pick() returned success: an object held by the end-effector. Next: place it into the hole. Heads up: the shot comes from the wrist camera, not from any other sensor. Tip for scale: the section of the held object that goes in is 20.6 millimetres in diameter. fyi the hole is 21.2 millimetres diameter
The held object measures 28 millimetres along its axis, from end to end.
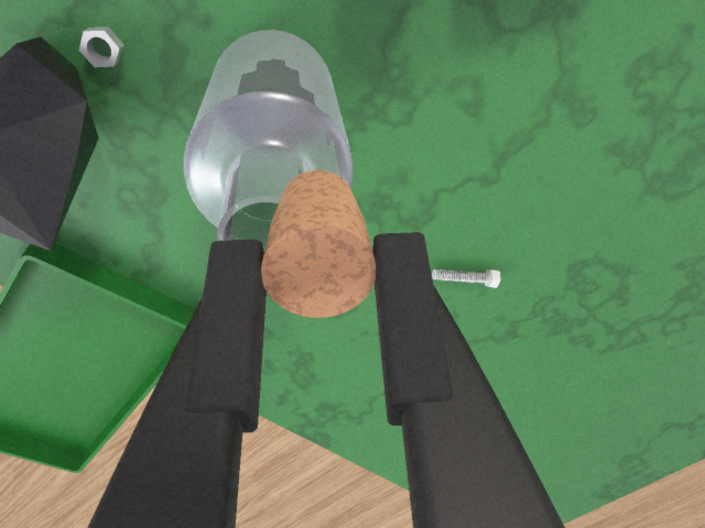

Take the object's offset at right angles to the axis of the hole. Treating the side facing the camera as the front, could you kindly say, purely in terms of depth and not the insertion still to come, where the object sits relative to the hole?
In front of it
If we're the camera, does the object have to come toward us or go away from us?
away from us
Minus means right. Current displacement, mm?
-12.4 mm
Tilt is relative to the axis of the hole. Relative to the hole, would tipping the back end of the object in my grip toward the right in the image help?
Yes
